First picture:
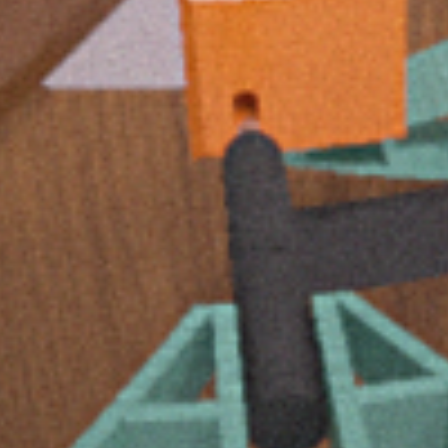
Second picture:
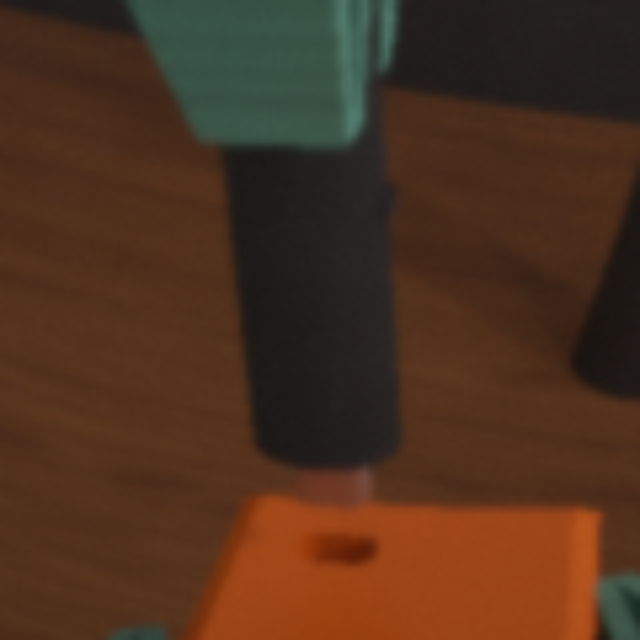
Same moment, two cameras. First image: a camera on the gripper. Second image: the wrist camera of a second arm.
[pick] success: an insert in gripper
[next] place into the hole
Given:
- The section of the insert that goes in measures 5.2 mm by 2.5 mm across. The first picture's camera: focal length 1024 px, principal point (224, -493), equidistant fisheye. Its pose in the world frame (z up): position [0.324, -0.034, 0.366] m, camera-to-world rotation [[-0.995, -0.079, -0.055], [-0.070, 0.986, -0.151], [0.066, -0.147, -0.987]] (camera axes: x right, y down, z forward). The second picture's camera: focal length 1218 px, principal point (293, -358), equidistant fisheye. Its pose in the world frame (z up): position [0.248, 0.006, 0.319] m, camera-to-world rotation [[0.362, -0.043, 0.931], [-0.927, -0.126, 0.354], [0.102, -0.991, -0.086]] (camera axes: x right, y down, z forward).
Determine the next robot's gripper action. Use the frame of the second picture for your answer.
It's lined up and straight, so push it straight in.

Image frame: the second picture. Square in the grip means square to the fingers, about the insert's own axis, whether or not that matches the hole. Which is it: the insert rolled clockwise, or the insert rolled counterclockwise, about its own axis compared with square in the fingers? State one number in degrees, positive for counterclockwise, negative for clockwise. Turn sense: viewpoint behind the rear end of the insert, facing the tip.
0.0
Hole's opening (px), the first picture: (246, 110)
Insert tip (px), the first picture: (249, 135)
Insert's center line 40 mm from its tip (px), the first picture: (284, 400)
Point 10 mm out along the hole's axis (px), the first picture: (252, 160)
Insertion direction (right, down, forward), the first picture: [-0.05, -0.04, 1.00]
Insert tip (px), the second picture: (332, 496)
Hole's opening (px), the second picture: (336, 548)
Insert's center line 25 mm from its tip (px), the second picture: (306, 190)
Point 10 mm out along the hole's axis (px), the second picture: (327, 446)
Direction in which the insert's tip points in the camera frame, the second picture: [0.07, 1.00, 0.02]
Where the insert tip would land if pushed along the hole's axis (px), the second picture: (336, 548)
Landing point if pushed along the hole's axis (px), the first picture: (246, 110)
